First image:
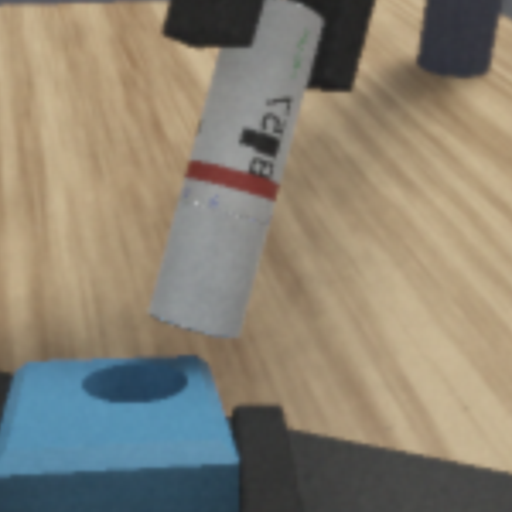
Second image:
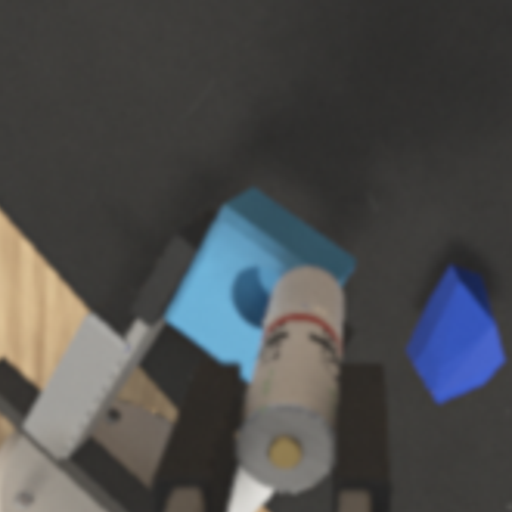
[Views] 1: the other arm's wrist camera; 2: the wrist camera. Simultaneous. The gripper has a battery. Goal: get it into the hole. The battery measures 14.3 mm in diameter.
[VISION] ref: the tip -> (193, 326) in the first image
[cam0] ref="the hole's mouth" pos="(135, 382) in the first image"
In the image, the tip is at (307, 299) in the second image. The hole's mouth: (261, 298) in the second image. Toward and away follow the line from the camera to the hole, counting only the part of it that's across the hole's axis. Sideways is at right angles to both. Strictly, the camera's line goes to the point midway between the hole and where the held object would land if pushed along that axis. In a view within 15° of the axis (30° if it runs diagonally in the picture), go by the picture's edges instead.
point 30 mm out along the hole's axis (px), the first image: (132, 169)
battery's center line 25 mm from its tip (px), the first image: (236, 166)
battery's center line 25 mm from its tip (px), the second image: (298, 361)
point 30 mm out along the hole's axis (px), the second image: (188, 366)
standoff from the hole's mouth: 4.7 mm
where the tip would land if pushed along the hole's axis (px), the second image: (316, 290)
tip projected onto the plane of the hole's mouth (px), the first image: (193, 356)

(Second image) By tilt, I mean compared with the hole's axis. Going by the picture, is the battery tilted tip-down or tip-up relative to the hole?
tip-up

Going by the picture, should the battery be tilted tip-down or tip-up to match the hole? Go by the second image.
tip-down

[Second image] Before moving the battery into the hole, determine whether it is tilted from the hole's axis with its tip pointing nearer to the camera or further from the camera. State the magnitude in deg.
13.5° further

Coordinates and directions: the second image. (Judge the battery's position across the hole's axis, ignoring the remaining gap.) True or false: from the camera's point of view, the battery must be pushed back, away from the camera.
True

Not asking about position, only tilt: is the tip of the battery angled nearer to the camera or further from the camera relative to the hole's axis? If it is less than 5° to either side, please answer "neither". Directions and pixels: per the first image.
nearer

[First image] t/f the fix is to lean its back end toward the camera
true
